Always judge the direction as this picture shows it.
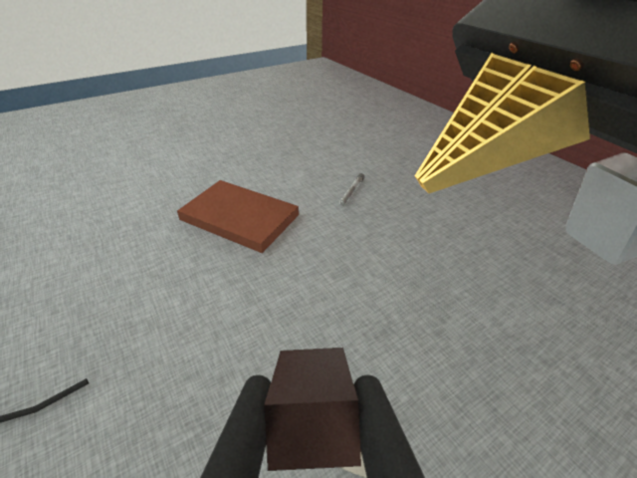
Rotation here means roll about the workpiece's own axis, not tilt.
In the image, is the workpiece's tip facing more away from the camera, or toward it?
Away
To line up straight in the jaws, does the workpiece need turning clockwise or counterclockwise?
Clockwise
